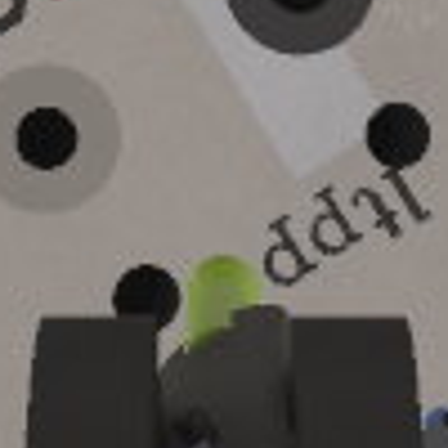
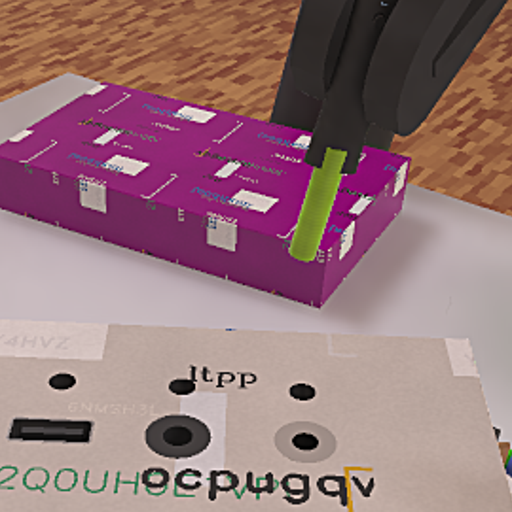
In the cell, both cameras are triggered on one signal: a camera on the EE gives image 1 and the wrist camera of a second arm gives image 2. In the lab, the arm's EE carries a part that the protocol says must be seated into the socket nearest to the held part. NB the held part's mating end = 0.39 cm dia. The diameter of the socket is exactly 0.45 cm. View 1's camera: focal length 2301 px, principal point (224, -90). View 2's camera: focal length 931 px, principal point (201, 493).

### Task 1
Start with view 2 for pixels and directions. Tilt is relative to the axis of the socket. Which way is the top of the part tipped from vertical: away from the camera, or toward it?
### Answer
away

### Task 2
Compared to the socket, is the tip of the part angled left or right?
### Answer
Left.

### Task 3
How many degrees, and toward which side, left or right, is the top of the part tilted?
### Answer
10.4 degrees, right

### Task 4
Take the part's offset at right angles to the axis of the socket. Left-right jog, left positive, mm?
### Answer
-3 mm

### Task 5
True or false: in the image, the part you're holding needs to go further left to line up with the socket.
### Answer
False

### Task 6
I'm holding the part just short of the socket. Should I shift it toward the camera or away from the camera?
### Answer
I should shift it away from the camera.

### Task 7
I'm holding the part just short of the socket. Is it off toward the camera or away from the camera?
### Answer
It's off toward the camera.
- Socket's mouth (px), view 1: (146, 299)
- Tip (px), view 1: (223, 290)
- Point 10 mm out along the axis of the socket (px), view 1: (163, 313)
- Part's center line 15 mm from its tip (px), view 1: (223, 360)
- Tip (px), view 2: (301, 254)
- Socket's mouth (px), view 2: (302, 391)
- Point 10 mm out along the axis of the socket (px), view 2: (308, 342)
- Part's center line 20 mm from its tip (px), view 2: (345, 118)
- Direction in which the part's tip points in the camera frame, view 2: [-0.21, 0.72, 0.66]
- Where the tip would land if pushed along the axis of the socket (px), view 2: (285, 397)
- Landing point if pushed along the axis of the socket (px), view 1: (170, 255)
